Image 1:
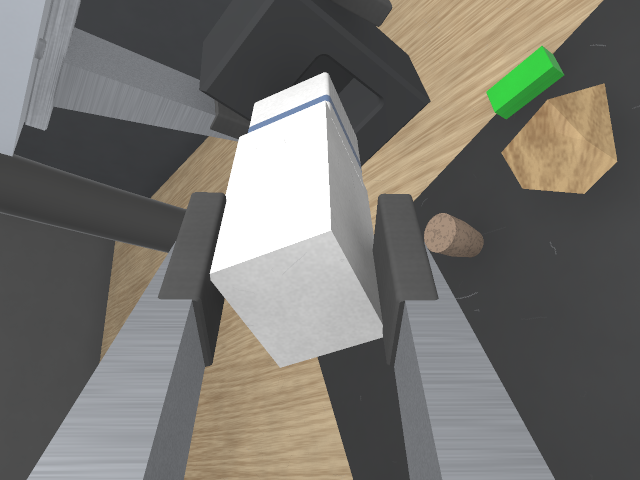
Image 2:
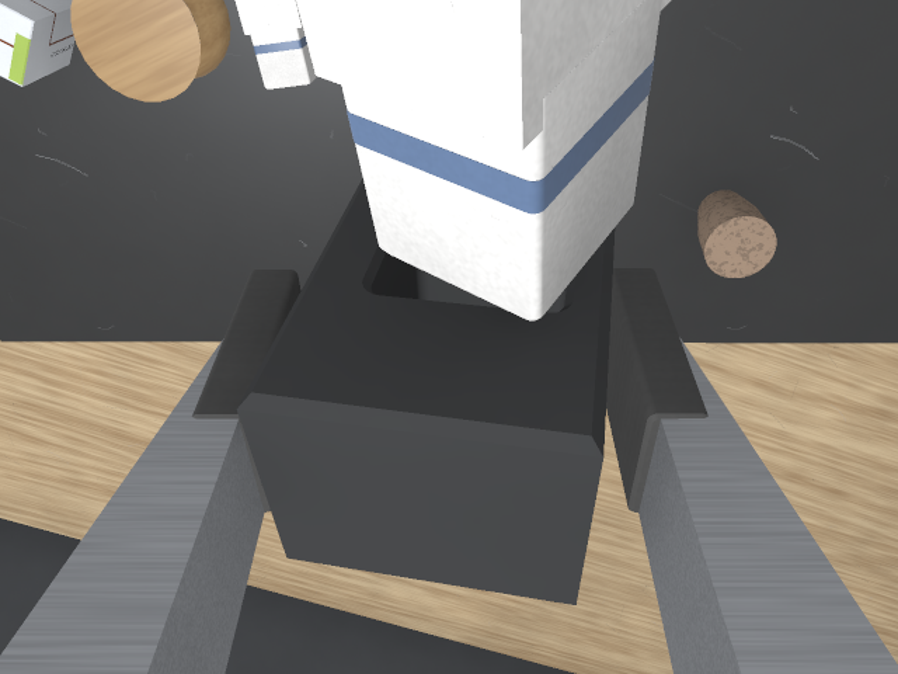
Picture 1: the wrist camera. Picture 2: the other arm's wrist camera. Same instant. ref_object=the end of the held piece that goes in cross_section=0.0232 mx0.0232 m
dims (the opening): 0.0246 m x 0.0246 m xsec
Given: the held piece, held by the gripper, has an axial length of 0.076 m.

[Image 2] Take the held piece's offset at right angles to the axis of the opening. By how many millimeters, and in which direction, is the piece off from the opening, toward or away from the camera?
5.6 mm toward the camera

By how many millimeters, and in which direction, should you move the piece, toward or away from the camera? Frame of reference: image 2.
5.6 mm away from the camera

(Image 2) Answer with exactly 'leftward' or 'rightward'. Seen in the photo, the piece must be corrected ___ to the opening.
leftward

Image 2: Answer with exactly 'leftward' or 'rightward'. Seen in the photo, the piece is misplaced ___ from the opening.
rightward

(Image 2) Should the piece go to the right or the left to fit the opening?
It should go to the left.

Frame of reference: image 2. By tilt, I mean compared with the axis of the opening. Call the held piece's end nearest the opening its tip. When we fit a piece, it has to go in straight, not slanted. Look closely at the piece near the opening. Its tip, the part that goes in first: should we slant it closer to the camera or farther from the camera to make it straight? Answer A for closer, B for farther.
A

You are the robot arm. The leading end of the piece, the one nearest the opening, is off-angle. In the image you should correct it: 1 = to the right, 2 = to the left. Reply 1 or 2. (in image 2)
2

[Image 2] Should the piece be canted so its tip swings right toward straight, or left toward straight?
Left

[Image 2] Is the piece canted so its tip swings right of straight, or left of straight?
Right

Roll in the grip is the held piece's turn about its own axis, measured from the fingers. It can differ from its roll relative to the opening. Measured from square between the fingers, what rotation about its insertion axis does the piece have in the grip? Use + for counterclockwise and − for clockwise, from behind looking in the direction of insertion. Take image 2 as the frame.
25°

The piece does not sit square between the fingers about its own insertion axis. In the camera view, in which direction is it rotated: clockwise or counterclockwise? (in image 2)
Counterclockwise

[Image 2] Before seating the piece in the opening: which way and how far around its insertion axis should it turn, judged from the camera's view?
counterclockwise 26°

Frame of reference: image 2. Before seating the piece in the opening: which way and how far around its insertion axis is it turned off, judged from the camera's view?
clockwise 26°
